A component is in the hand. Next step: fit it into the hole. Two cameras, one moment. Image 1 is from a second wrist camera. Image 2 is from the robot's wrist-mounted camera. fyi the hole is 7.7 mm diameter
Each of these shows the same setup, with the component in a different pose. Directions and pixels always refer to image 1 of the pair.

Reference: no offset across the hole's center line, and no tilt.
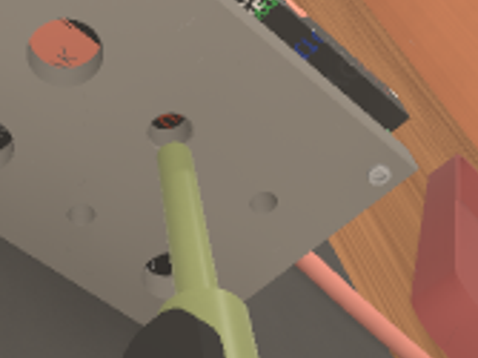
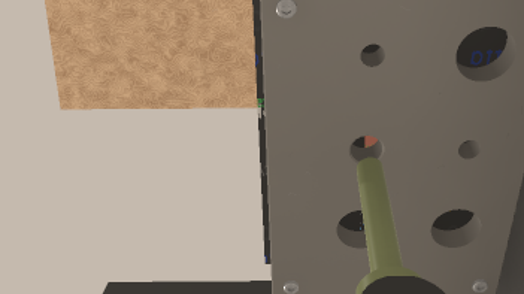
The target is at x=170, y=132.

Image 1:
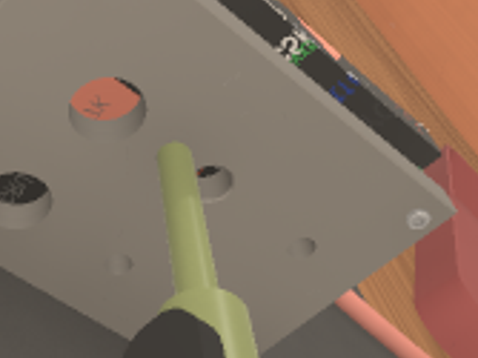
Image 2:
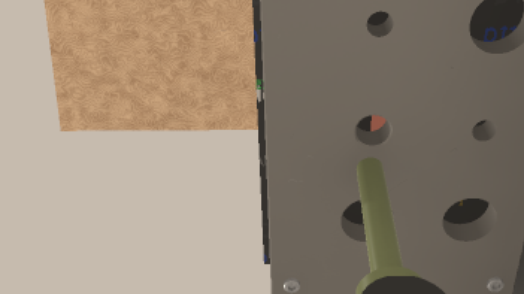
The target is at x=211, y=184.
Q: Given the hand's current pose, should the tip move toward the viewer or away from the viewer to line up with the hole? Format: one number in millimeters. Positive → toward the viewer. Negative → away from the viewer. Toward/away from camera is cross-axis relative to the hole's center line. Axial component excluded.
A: -8.2
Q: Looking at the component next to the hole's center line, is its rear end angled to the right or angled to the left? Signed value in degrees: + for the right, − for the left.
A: -2
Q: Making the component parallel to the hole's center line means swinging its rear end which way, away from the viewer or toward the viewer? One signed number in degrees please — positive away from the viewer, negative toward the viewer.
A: 2
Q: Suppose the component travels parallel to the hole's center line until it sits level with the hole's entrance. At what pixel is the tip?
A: x=174, y=156

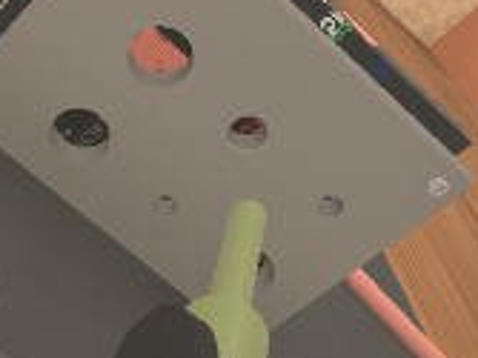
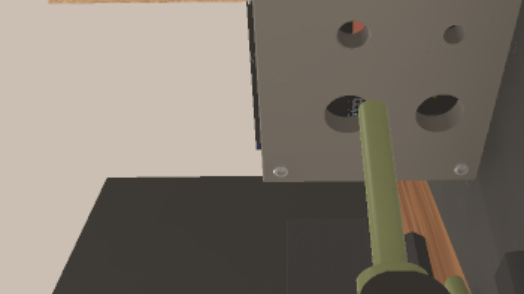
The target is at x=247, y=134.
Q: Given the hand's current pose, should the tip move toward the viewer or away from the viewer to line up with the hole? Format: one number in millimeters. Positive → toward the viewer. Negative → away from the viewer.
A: 1.2
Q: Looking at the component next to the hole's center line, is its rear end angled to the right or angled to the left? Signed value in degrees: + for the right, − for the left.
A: -7
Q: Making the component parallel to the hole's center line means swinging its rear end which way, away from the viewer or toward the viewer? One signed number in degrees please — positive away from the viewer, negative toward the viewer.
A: 9
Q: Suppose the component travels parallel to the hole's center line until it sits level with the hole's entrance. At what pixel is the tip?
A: x=241, y=140
